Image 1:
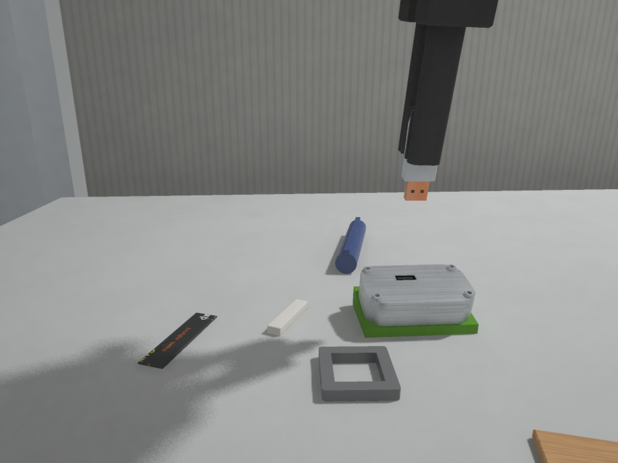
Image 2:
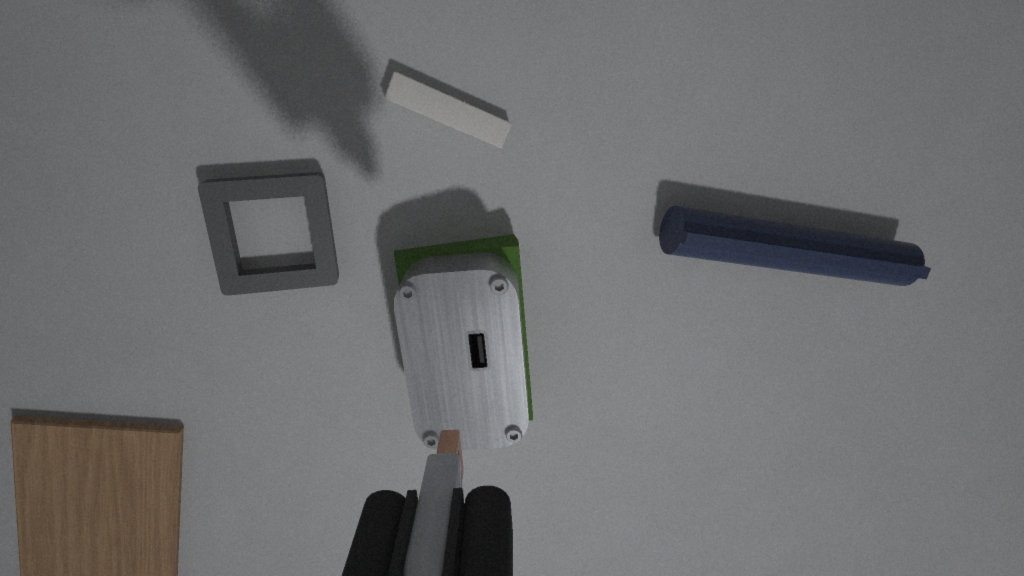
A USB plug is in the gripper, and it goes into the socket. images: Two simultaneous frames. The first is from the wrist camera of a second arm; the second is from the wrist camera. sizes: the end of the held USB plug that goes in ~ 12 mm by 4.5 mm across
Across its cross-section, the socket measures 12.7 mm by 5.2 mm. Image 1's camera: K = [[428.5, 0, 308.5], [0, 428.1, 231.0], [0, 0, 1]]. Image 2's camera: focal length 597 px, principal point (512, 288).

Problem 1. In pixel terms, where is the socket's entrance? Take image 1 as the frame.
(405, 277)

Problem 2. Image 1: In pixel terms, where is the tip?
(414, 199)

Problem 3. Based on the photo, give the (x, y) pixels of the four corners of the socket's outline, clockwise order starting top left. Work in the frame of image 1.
(394, 275), (414, 275), (416, 279), (396, 280)

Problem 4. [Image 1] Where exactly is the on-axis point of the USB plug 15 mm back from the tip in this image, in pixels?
(418, 173)

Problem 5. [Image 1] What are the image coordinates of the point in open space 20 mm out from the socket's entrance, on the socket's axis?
(409, 250)

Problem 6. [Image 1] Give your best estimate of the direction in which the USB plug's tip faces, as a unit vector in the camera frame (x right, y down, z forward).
[-0.02, 0.88, 0.47]

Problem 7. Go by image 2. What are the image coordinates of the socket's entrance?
(477, 350)

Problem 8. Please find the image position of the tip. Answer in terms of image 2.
(452, 450)

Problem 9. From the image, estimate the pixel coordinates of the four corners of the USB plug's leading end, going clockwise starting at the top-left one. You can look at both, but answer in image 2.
(440, 429), (459, 428), (463, 470), (445, 471)

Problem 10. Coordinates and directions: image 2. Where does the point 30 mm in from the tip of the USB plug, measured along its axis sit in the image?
(437, 547)

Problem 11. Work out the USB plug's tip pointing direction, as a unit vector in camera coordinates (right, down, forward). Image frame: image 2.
[0.00, -0.37, 0.93]

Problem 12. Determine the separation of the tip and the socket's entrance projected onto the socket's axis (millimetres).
55.3 mm

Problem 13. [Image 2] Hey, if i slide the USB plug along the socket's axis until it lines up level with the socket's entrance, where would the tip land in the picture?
(468, 344)

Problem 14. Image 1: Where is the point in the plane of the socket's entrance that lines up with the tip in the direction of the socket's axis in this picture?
(402, 280)

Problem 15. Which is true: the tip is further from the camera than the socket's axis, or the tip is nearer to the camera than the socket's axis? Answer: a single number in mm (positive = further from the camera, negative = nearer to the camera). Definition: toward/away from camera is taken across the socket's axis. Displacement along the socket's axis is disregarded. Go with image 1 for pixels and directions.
-3.5

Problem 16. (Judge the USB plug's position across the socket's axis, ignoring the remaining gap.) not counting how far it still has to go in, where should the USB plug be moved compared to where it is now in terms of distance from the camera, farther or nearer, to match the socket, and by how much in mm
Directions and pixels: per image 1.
farther, 3.5 mm
